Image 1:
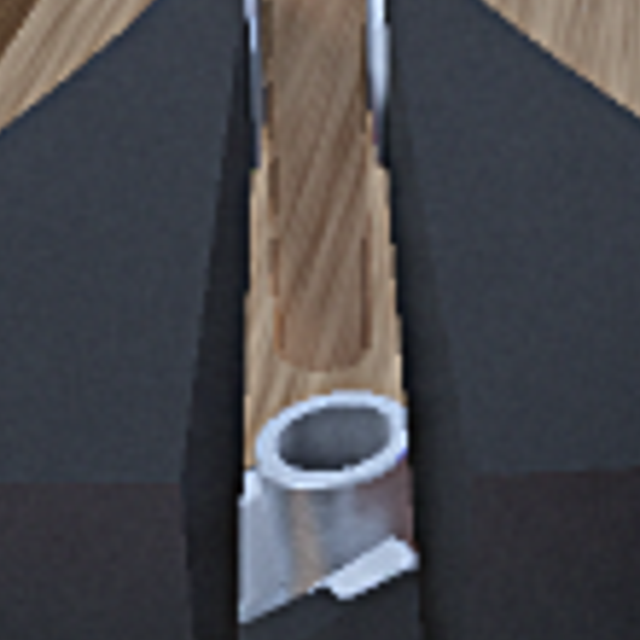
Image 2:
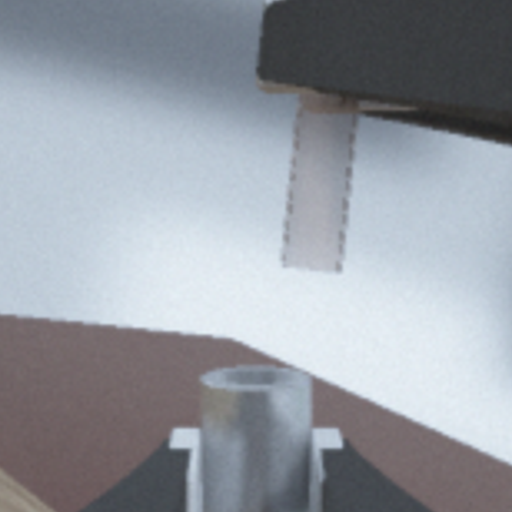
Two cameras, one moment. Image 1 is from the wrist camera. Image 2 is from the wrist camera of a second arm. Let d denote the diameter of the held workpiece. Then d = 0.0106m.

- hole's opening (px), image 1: [334, 437]
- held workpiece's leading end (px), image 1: [323, 344]
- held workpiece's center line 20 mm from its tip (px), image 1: [319, 182]
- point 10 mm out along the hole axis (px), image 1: [319, 367]
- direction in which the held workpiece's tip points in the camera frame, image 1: [0.03, 0.95, 0.32]
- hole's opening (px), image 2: [255, 376]
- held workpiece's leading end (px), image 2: [310, 269]
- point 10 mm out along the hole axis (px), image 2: [255, 320]
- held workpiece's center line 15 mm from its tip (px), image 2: [320, 181]
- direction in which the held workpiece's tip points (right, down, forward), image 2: [-0.10, 0.99, 0.10]
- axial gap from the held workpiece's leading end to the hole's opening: 19 mm
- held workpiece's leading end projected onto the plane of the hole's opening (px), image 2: [309, 380]
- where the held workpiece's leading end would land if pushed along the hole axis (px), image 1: [351, 483]
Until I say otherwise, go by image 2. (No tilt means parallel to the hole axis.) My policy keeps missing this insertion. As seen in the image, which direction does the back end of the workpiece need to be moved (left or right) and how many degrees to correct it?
Left, 6 degrees
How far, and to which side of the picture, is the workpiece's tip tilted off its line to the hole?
6° to the left
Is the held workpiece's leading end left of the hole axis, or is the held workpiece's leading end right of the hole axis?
right
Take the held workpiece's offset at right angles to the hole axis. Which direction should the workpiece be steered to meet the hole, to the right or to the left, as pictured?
It should be steered to the left.
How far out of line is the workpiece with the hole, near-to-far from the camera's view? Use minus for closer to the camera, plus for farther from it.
-3 mm
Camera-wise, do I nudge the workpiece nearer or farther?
farther
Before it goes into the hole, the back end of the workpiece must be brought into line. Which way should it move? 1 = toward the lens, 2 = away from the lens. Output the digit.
1
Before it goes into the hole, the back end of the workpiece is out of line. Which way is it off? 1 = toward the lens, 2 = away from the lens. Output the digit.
2
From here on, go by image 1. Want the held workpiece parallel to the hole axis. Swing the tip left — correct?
no
